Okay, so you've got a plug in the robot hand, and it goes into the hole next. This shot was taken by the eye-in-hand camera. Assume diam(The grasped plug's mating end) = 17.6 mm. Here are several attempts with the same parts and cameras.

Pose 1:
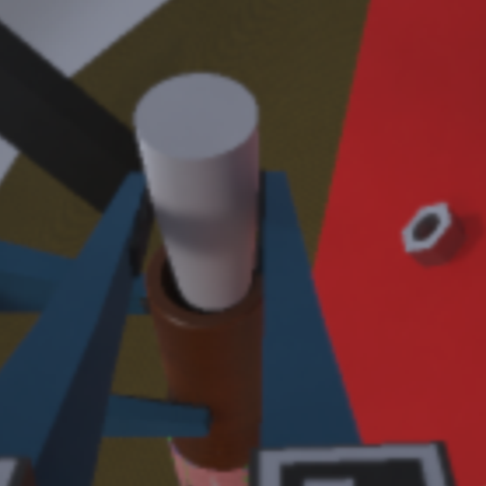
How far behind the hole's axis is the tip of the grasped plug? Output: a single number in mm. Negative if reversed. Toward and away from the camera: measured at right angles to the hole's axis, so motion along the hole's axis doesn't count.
-2
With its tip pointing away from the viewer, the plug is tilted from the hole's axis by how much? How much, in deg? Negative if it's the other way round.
0
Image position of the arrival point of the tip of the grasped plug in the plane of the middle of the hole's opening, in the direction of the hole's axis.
(215, 279)
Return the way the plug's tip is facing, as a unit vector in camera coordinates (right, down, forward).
[-0.03, 0.67, 0.74]

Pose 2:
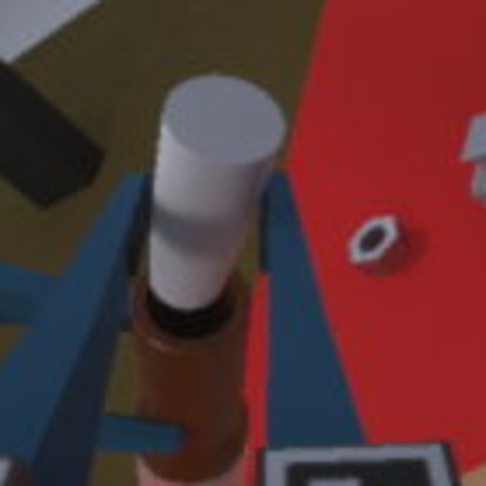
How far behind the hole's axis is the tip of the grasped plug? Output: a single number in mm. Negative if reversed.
-2
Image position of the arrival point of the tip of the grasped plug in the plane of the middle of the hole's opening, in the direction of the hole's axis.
(187, 309)
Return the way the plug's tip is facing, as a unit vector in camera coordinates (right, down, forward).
[-0.25, 0.65, 0.72]

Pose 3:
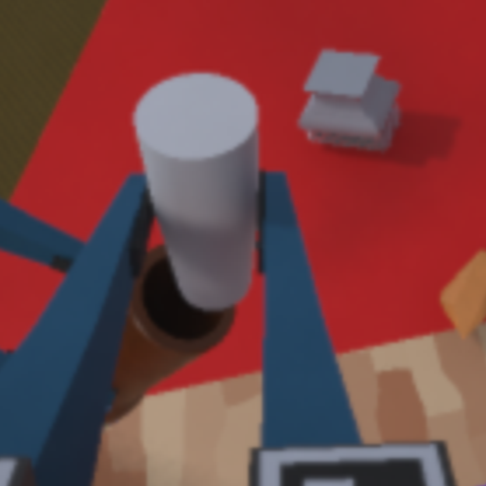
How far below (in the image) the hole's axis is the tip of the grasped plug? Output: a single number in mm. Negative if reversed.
2
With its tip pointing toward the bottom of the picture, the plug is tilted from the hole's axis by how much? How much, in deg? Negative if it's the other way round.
12
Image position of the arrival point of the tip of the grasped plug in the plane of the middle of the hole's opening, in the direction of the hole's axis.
(183, 304)
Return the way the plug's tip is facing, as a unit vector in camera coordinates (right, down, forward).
[-0.03, 0.67, 0.74]
